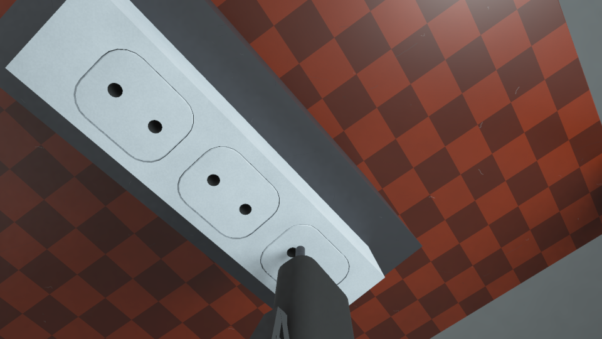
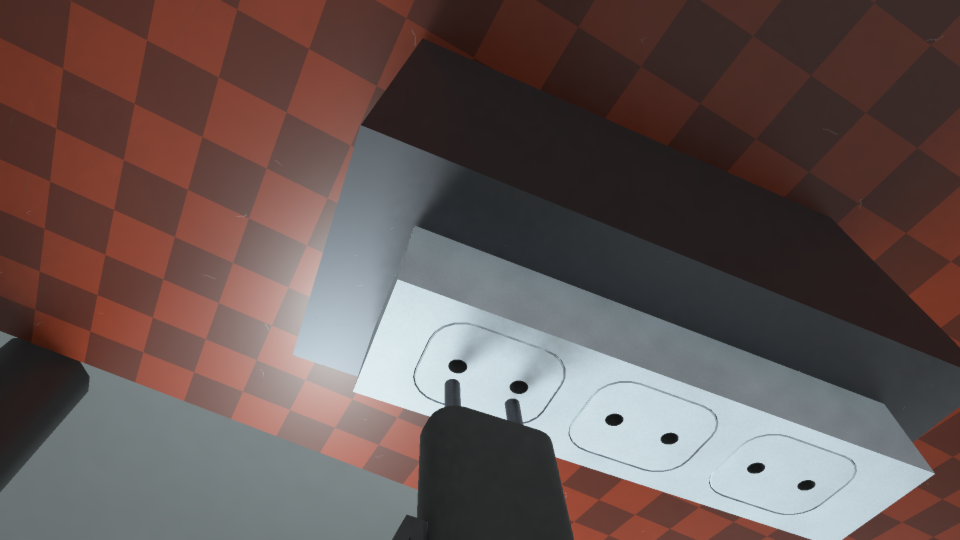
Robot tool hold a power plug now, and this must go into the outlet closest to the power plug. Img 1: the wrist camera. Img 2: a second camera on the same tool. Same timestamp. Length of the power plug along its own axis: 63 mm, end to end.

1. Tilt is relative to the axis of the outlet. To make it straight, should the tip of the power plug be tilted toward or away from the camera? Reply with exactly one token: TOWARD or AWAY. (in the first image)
TOWARD

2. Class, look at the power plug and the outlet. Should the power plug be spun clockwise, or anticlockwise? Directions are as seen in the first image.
anticlockwise

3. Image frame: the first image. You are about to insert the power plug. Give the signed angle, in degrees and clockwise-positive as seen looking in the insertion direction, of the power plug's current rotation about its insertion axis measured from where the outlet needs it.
+3°

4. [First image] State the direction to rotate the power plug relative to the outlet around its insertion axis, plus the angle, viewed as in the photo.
counterclockwise, 3°

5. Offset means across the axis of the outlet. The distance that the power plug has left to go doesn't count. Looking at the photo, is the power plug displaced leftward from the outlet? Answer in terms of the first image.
No

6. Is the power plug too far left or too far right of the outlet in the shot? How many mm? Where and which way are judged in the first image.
Right, 3 mm

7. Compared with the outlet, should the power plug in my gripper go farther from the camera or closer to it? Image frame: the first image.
It should go farther from the camera.

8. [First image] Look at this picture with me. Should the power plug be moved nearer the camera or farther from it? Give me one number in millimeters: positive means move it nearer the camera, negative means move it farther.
-2 mm

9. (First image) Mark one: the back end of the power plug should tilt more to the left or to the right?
right
